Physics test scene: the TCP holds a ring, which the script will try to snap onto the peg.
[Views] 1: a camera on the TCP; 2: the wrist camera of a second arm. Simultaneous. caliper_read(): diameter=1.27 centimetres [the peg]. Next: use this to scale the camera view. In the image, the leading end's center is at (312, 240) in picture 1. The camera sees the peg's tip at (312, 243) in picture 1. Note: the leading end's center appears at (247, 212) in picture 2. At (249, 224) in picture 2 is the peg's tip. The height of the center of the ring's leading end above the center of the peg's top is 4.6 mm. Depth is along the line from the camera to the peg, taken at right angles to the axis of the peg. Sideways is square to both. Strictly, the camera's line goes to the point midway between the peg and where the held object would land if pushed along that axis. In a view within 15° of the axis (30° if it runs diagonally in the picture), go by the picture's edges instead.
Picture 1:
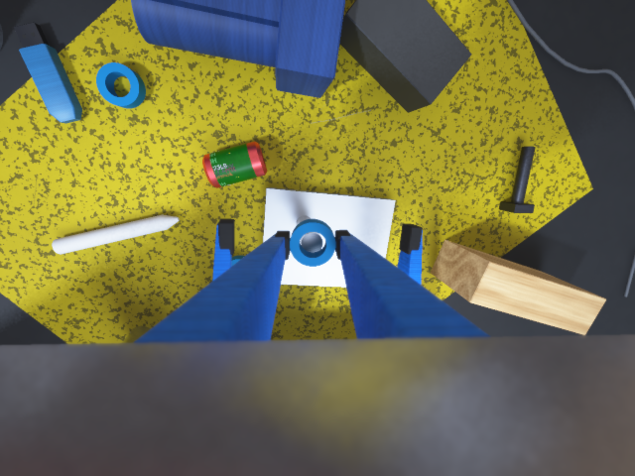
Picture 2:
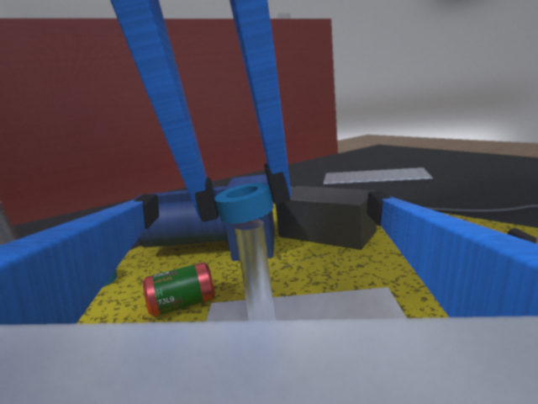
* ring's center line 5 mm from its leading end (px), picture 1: (312, 242)
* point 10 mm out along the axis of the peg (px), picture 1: (314, 248)
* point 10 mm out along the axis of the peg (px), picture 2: (246, 203)
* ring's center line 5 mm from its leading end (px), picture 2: (244, 202)
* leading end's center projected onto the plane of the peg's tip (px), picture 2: (248, 222)
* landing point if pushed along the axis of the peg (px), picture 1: (311, 237)
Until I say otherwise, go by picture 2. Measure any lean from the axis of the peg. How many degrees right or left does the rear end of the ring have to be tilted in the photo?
6° right.
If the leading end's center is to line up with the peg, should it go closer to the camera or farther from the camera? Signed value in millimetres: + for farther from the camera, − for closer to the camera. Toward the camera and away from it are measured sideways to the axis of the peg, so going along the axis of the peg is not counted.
-3.3
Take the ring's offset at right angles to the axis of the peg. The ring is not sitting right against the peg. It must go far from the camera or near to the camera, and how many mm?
Near to the camera, by 3.3 mm.
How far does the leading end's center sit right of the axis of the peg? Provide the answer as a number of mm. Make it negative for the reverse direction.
-0.1
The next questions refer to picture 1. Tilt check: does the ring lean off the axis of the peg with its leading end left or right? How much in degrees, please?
6 degrees right
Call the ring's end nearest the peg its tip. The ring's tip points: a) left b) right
b
